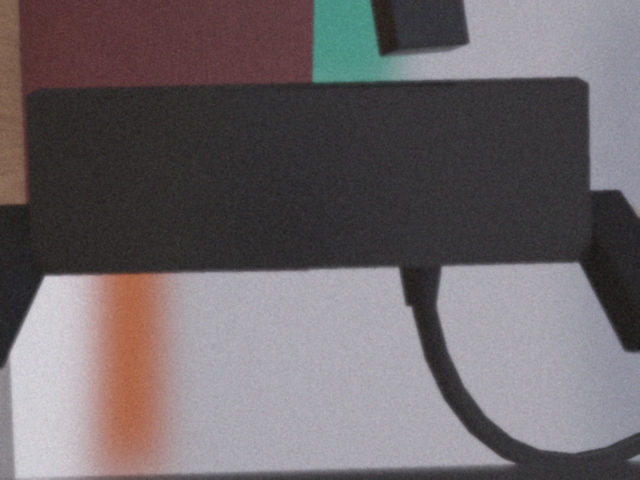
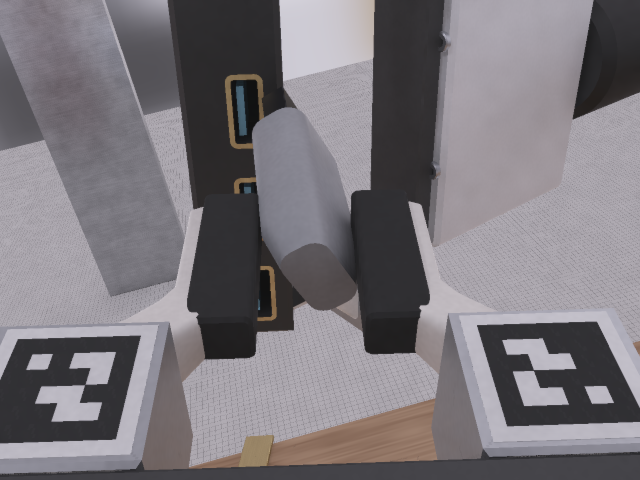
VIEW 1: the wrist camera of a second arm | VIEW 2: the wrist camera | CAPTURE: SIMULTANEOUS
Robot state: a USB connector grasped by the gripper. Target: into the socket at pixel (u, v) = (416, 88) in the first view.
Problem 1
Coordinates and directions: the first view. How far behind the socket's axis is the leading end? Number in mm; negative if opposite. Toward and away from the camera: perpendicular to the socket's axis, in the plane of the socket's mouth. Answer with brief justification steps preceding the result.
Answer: The first view: leading end at (425, 50), socket at (416, 88)
The second view: leading end at (288, 116), socket at (246, 112)
Let g be the gap along the axis, d the offset away from the first view's camera, and s the offset to the right in the first view
s ≈ 1.3 mm
In the first view it looks 4.7 mm out along the axis: 0.98 g - 0.19 d = 4.7
In the second view it looks 7.8 mm across the axis (right is positive): -1.0 d - 0.01 s = 7.8
Solving: g = 3.3 mm, d = -7.8 mm
=> -7.8
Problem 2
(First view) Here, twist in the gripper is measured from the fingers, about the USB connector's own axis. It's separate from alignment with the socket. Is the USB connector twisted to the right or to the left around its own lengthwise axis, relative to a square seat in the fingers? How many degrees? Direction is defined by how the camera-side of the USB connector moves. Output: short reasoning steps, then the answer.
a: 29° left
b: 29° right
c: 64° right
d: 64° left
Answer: Across its leading end, its midline runs from (388, 53) to (460, 48)
Square in the fingers, that would run from (380, 58) to (470, 42)
So it's rolled about 29° to the right
=> b
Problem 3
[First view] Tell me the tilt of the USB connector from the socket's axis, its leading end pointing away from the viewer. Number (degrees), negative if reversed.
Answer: 5
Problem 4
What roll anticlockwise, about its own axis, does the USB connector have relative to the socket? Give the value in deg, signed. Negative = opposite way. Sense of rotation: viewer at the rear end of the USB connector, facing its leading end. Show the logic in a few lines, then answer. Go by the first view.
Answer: Across its leading end, its midline runs from (388, 53) to (460, 48)
Matched to the socket, that would run from (380, 58) to (470, 42)
So it's rolled about 29° anticlockwise
=> 29
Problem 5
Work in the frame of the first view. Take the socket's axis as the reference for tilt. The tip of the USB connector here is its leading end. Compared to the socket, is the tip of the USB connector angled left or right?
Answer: Right.
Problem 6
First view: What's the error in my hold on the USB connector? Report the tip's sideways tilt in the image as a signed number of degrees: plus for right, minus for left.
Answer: 8°
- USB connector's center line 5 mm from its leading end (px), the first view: (419, 12)
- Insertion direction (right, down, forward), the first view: [0.02, 1.00, 0.03]
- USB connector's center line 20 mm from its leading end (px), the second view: (300, 176)
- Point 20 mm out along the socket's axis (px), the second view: (241, 153)
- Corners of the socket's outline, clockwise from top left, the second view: (230, 80), (257, 79), (261, 143), (235, 144)
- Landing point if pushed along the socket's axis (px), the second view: (288, 110)
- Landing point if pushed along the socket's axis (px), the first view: (425, 76)
